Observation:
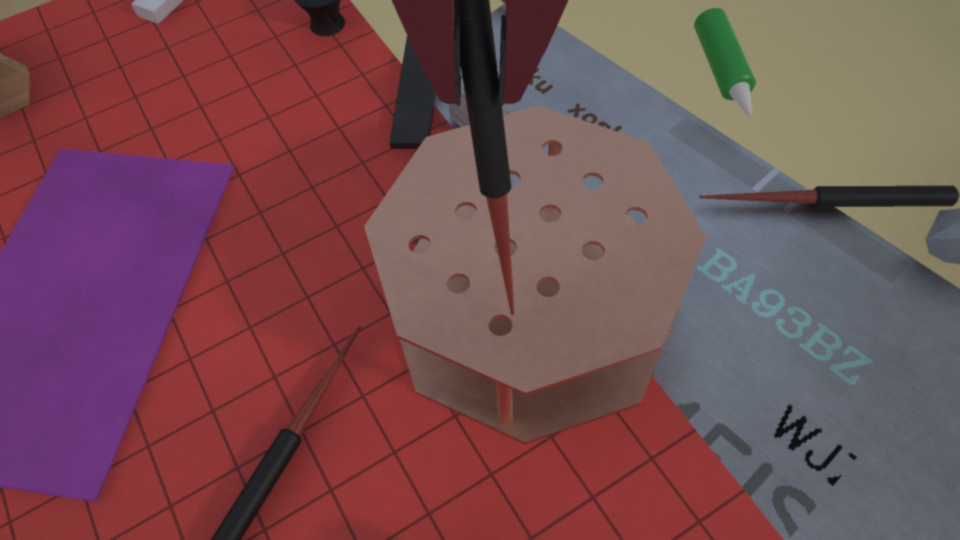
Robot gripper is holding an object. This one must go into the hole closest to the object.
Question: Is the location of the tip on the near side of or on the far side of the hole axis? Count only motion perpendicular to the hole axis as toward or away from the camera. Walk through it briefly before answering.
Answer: Tip at (512, 313), hole at (500, 325)
Gap along the axis ≈ 2.8 mm
Pushed straight in, it lands at (512, 318)
Its miss has a component of 6.5 px to the far side
Scale that way ≈ 2.86 px/mm
Offset = 6.5 / 2.86 = 2.3 mm
=> Far side

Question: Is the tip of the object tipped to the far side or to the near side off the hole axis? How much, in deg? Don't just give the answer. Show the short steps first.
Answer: Tip at (512, 313)
50 mm back along its center line: (494, 180)
If it were straight, that would be at (510, 221)
The difference has a component of 46.6 px to the far side
At about 3.13 px/mm, that's 46.6 / 3.13 = 14.9 mm
Its top leans asin(14.9 / 50) = 17° that way, so its tip points to the near side
=> Near side, 17°

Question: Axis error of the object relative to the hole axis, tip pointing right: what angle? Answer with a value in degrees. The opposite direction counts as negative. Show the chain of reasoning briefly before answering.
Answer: Tip at (512, 313)
50 mm back along its center line: (494, 180)
If it were straight, that would be at (510, 221)
The difference has a component of 14.1 px left
At about 3.88 px/mm, that's 14.1 / 3.88 = 3.6 mm
Its top leans asin(3.6 / 50) = 4° that way, so its tip points right
=> 4

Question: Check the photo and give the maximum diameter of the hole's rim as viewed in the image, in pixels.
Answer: 24 px

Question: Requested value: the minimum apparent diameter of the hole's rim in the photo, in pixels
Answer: 21 px

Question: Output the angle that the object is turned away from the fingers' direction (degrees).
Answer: 22°

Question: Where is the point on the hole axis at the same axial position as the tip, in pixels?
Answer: (500, 320)
